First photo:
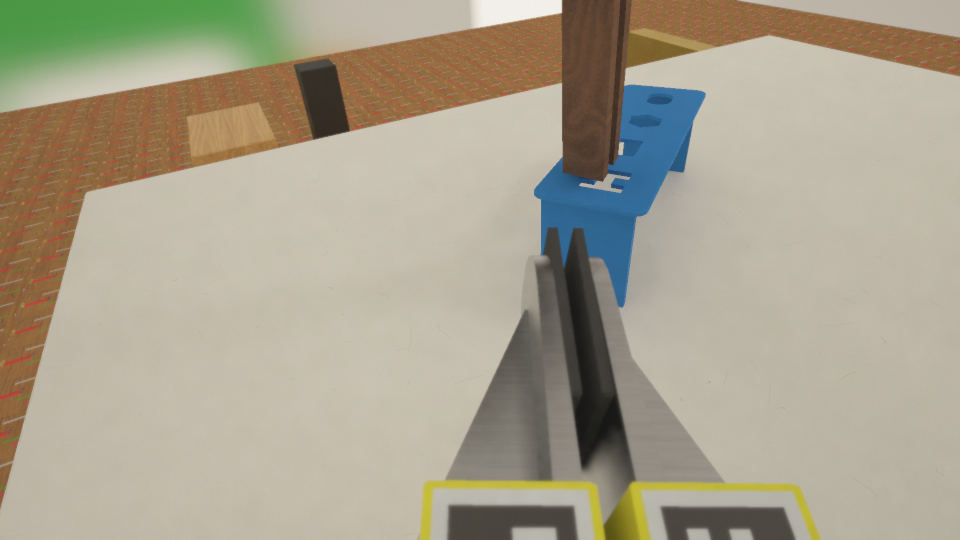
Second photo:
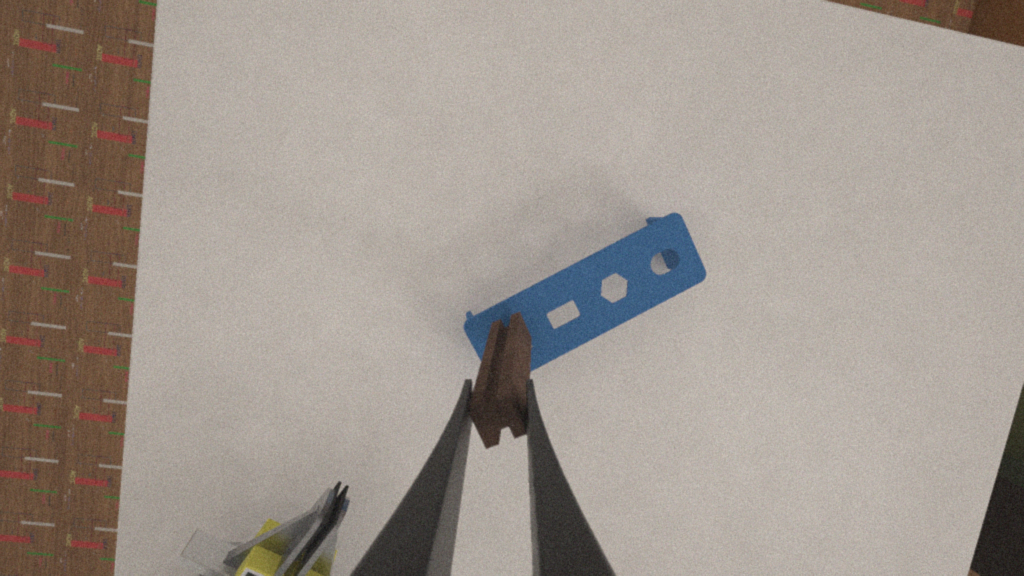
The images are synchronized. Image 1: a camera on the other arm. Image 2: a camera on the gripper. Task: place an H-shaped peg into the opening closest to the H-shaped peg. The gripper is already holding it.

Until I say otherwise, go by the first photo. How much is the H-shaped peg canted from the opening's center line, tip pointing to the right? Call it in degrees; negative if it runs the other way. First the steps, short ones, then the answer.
Tip at (590, 165)
50 mm back along its center line: (596, 23)
If it were straight, that would be at (600, 13)
The difference has a component of 3.2 px to the left
At about 3.45 px/mm, that's 3.2 / 3.45 = 0.9 mm
Its tail end leans asin(0.9 / 50) = 1° that way, so its tip points to the right
Final answer: 1
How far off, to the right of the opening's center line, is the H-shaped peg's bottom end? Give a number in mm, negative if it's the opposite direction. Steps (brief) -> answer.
Tip at (590, 165), opening at (604, 179)
Gap along the axis ≈ 3.0 mm
Pushed straight in, it lands at (589, 173)
Its miss has a component of 15.4 px to the left
Scale that way ≈ 2.85 px/mm
Offset = 15.4 / 2.85 = 5.4 mm
Final answer: -5.4
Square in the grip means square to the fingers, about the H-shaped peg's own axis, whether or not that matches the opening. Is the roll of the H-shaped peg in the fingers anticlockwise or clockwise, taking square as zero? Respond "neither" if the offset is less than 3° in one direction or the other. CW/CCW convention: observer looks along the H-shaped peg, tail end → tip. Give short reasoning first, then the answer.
Across its tip, its midline runs from (570, 161) to (610, 170)
Square in the fingers, that would run from (575, 157) to (605, 174)
So it's rolled about 23° anticlockwise
Final answer: Anticlockwise
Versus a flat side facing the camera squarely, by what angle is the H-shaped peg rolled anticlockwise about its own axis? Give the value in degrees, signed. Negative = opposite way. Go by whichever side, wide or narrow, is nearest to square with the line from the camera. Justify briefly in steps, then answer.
Across its tip, its midline runs from (570, 161) to (610, 170)
Square to the camera, that would run from (569, 165) to (611, 165)
So it's rolled about 20° clockwise
Final answer: -20
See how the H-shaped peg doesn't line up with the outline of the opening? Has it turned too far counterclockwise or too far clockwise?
clockwise
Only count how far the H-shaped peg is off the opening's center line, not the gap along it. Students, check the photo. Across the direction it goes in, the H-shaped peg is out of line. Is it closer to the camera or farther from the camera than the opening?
Farther
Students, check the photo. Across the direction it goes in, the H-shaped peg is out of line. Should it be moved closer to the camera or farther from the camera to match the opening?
Closer
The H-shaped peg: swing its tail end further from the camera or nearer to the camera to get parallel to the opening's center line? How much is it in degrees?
11° further
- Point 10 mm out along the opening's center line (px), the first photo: (607, 152)
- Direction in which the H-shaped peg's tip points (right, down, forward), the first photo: [0.12, 0.68, 0.72]
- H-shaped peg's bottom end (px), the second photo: (511, 330)
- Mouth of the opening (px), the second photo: (512, 341)
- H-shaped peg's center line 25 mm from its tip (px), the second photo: (509, 347)
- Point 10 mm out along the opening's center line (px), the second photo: (514, 346)
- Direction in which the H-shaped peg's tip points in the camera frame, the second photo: [0.05, -0.25, 0.97]
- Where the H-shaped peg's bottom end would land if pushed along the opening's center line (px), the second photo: (511, 328)
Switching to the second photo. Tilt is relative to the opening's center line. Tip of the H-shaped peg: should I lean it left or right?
Left.
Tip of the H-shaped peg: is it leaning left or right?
Right.
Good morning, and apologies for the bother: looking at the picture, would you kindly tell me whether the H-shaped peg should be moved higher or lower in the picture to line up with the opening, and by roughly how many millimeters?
Lower, by 6.7 mm
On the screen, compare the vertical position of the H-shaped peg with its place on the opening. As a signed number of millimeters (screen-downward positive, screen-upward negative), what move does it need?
+6.7 mm
